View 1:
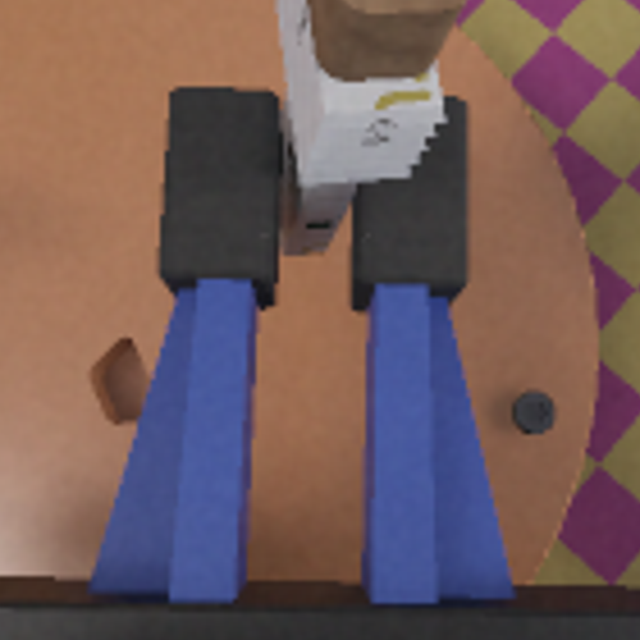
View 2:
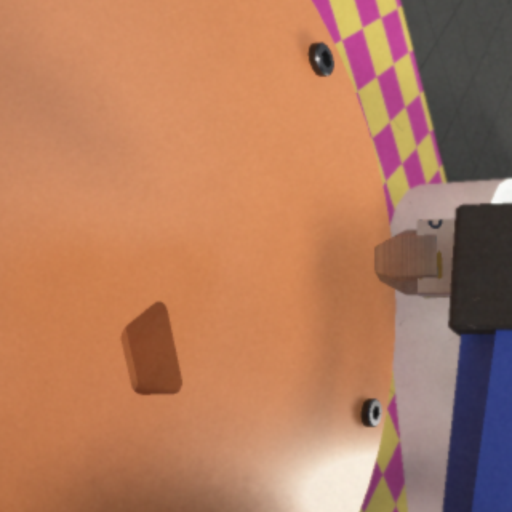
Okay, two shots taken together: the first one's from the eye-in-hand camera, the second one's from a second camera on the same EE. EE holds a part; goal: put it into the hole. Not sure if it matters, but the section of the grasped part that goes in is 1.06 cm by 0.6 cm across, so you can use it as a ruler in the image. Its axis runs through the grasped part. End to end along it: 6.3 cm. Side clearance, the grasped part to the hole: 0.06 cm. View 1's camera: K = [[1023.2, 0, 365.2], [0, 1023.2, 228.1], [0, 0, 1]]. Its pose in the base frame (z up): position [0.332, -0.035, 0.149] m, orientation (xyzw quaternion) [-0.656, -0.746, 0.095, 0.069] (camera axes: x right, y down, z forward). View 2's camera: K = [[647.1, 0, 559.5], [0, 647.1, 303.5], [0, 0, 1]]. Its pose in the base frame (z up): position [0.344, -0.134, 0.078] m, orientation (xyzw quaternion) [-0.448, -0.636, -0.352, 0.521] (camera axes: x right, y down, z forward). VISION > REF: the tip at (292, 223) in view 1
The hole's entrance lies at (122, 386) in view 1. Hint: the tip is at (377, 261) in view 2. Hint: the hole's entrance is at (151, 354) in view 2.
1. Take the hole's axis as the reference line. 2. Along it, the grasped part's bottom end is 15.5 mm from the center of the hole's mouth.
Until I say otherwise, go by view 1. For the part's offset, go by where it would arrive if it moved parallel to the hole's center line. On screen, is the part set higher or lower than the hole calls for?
higher
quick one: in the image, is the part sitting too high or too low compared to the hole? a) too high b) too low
a
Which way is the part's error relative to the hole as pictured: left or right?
Right
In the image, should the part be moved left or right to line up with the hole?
Left
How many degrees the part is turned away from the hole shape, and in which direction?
19° clockwise
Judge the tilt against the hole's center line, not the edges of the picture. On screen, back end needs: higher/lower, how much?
Lower, 4°
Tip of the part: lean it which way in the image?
Right
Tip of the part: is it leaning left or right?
Left.
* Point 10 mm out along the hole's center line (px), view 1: (102, 379)
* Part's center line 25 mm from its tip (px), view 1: (318, 147)
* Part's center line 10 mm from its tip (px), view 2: (441, 258)
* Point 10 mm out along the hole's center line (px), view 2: (224, 353)
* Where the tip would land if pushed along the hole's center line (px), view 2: (288, 264)
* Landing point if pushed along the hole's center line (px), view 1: (303, 250)
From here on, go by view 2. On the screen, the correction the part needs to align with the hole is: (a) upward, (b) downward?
(b) downward
